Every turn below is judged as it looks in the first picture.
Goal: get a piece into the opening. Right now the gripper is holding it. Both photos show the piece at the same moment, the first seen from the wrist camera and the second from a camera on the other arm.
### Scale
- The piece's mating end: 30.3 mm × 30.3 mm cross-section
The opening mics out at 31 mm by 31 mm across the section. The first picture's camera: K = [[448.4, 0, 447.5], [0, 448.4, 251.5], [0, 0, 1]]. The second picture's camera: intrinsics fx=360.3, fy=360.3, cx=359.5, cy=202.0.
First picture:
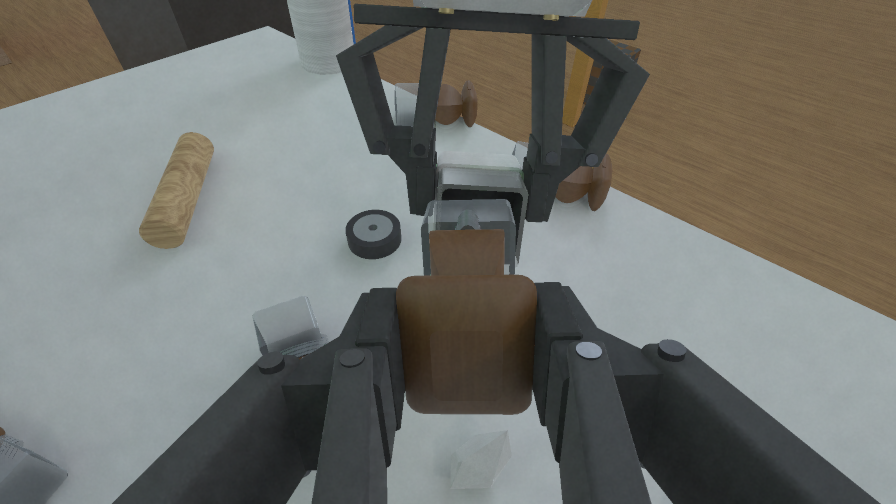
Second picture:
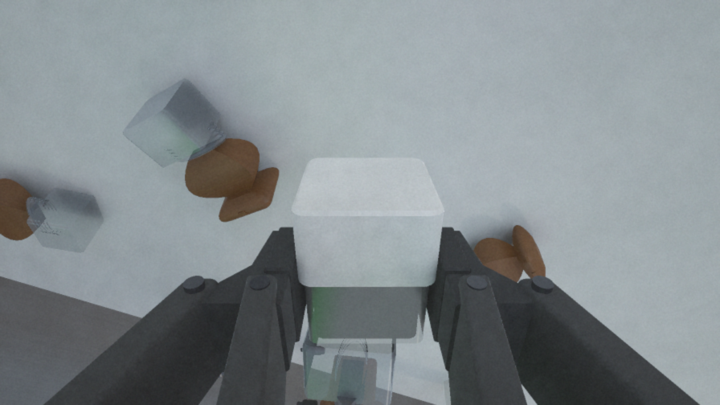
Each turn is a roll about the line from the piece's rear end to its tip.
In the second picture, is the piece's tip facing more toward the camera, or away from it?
Toward

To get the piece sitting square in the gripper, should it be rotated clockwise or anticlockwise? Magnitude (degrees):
0°
